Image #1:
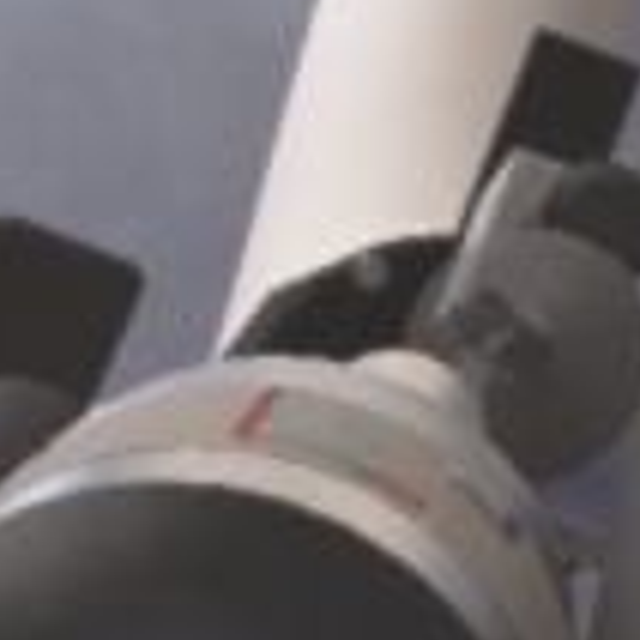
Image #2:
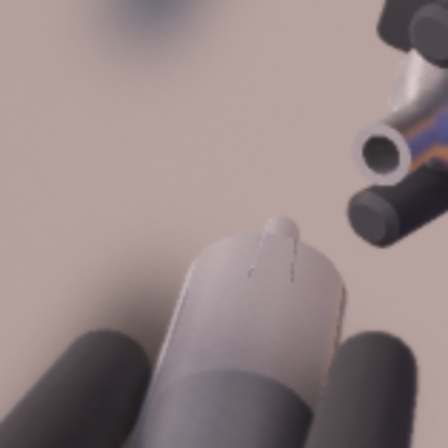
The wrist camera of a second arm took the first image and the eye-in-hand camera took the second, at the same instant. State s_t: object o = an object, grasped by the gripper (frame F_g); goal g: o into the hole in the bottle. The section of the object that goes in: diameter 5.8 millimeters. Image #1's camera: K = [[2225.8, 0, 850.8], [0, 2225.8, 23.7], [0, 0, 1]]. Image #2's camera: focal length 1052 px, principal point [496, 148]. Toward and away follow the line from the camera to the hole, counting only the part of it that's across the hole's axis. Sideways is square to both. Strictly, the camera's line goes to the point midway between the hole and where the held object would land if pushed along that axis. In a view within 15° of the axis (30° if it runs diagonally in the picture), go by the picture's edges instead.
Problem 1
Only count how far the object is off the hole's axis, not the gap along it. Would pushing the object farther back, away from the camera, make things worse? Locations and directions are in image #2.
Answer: Yes
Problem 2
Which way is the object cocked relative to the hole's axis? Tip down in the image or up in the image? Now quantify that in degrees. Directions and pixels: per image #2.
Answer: 26° up
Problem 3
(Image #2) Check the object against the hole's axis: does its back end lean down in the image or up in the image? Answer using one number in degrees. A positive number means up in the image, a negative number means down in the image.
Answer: -26
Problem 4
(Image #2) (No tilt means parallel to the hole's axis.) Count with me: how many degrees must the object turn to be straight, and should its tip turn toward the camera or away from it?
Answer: 8 degrees, toward the camera.
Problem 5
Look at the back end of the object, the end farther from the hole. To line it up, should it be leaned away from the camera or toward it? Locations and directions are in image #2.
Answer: Away
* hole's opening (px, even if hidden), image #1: [396, 437]
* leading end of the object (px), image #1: [485, 320]
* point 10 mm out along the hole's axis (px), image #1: [422, 391]
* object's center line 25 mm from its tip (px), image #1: [557, 378]
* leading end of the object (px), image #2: [282, 229]
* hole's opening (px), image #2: [381, 155]
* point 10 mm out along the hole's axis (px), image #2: [352, 173]
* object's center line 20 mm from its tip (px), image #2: [259, 327]
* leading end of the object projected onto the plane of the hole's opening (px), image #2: [381, 163]
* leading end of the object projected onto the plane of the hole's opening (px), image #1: [421, 445]
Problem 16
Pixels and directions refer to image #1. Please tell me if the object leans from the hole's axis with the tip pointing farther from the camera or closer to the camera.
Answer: closer
